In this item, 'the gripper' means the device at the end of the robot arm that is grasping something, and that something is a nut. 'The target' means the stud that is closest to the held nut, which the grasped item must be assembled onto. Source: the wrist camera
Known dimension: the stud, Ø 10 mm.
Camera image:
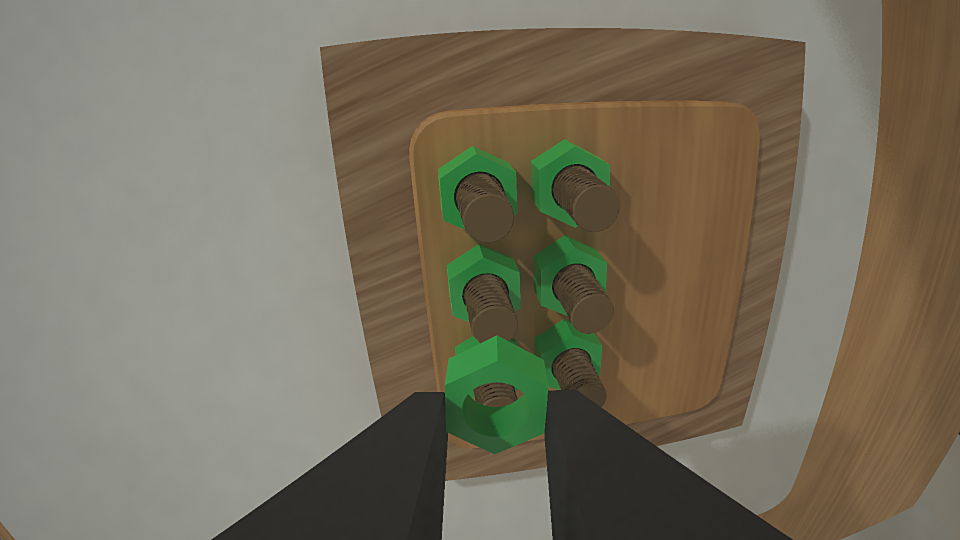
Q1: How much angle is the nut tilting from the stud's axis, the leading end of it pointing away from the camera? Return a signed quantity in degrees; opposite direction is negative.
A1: +6
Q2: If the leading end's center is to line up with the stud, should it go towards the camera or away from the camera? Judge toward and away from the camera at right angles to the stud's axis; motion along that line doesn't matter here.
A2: Away
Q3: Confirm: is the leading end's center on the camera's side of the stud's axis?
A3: Yes
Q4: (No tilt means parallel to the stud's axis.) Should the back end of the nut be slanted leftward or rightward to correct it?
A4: It should be slanted rightward.
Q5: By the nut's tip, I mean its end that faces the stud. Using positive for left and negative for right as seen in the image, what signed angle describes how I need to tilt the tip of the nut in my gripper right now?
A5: 7°
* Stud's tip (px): x=495, y=327
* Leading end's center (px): x=495, y=381
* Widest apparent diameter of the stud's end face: 47 px
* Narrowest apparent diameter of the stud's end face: 39 px
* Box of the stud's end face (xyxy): [471, 307, 518, 347]
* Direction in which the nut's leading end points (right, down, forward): [0.02, -0.35, 0.94]
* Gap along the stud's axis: 19.1 mm
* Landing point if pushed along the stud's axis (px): x=481, y=325
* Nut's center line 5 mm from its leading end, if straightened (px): x=500, y=399
